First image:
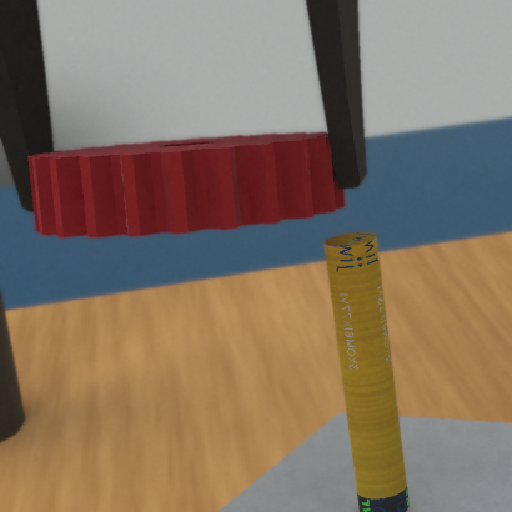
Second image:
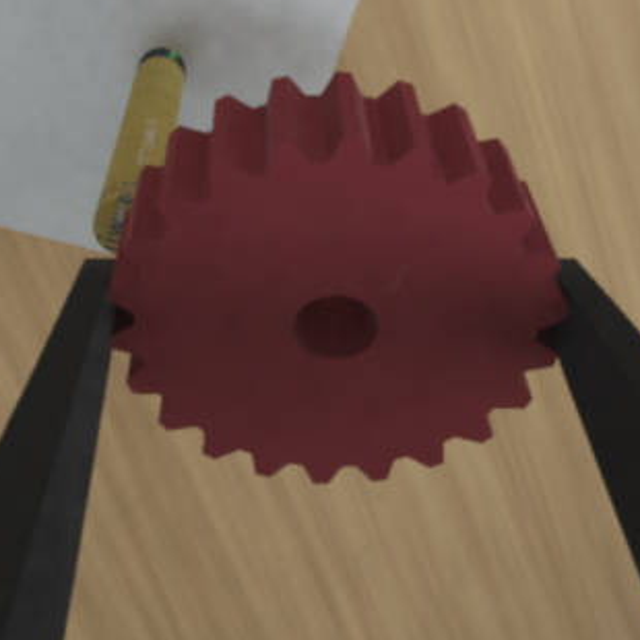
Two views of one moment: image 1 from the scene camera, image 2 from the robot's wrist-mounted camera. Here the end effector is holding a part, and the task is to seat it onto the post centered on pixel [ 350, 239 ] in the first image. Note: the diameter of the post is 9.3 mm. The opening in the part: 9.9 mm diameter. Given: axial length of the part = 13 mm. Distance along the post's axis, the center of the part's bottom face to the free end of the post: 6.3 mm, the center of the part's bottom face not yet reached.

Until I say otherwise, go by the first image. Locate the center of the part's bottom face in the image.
(194, 217)
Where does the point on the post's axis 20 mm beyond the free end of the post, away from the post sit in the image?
(336, 128)
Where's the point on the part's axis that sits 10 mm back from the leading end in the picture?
(189, 160)
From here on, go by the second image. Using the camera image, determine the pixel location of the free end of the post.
(126, 227)
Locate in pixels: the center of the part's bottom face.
(328, 247)
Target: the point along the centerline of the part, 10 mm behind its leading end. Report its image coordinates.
(333, 307)
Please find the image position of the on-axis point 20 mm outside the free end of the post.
(103, 328)
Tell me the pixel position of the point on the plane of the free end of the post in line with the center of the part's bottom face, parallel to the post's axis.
(324, 219)
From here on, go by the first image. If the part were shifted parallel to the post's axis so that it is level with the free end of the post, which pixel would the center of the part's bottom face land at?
(199, 251)
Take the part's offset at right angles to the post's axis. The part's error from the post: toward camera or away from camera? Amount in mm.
Away from camera, 6 mm.
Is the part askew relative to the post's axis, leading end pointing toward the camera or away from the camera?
Toward
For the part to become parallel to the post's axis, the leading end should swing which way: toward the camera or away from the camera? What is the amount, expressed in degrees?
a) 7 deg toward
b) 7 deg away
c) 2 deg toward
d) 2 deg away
b
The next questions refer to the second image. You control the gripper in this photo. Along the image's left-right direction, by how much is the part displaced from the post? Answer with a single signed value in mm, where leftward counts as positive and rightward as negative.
-27 mm
